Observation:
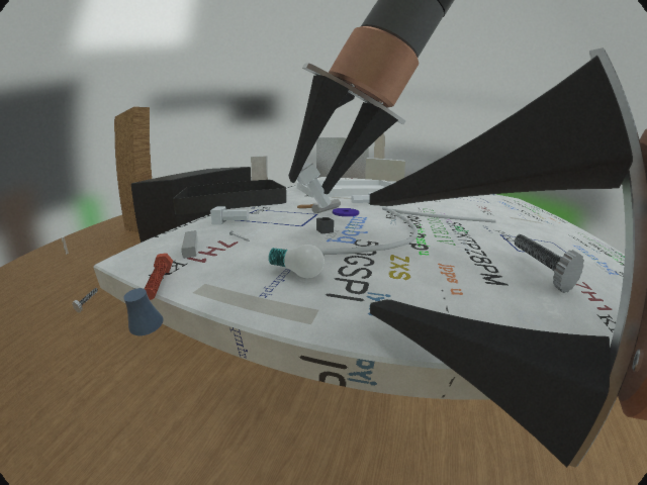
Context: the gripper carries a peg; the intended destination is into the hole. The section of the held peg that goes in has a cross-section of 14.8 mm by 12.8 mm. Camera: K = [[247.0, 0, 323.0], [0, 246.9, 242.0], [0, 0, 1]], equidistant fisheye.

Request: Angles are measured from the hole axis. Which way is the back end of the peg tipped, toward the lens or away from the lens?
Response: Toward the lens
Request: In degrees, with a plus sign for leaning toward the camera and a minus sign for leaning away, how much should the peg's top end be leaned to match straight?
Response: -13.2°
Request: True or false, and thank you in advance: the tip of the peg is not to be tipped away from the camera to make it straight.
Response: True
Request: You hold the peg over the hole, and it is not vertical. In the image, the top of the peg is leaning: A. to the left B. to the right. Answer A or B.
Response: A
